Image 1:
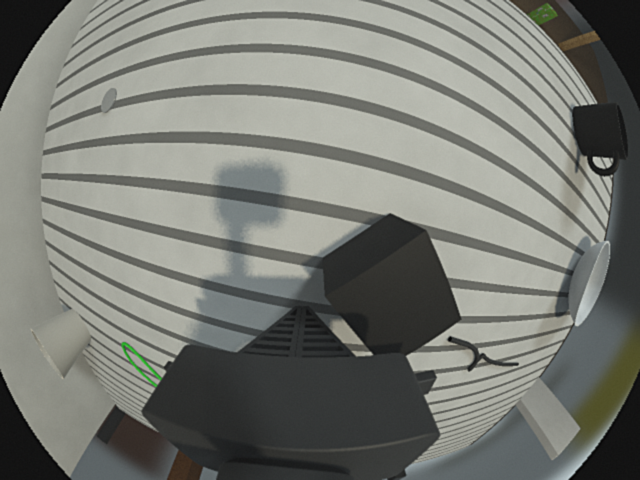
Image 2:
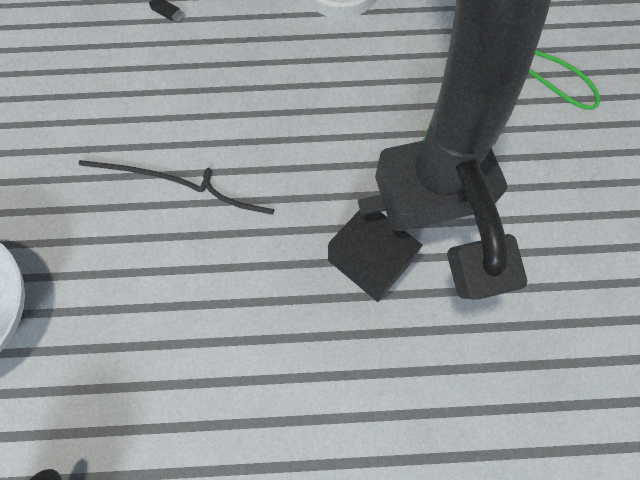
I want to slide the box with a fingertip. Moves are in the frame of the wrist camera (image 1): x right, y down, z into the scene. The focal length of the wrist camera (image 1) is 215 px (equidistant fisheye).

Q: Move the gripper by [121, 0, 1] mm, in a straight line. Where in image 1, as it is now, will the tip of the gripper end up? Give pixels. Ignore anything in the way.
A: [457, 300]

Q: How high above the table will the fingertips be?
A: 10 mm

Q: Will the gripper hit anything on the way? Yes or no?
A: Yes
